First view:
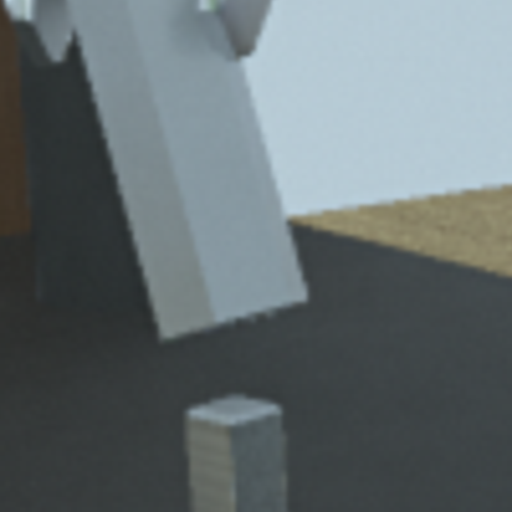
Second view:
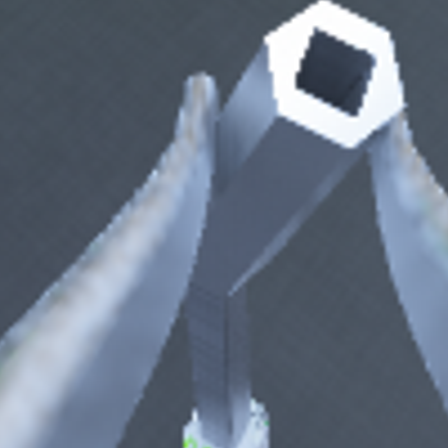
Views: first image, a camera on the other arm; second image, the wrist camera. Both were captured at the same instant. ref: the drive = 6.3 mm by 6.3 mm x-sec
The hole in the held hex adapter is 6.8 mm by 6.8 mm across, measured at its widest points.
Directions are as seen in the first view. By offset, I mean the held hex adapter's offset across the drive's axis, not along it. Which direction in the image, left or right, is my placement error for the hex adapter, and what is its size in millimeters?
Right, 1 mm
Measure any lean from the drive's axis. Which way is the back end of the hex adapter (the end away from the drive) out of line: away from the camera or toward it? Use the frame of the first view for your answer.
Away from the camera
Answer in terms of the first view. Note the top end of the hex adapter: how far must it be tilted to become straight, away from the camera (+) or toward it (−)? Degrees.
-13°
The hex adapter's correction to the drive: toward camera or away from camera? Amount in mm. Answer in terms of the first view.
Toward camera, 5 mm.
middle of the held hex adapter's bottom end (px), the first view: (237, 322)
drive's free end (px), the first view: (232, 406)
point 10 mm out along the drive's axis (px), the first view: (224, 295)
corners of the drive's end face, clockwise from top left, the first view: (190, 408), (236, 395), (275, 404), (229, 417)
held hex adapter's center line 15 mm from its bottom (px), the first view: (192, 162)
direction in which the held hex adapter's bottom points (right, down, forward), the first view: [0.27, 0.96, 0.12]
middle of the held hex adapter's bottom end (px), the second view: (216, 234)
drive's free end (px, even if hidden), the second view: (210, 221)
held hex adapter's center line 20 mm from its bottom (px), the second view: (260, 174)
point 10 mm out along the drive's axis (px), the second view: (208, 181)
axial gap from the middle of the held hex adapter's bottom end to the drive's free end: 6 mm
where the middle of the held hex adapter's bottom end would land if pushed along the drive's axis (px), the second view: (217, 259)
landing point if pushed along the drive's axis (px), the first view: (241, 392)
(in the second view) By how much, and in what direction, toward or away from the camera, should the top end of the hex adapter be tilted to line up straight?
9° away from the camera
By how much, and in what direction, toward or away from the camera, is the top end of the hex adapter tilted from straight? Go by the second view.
9° toward the camera
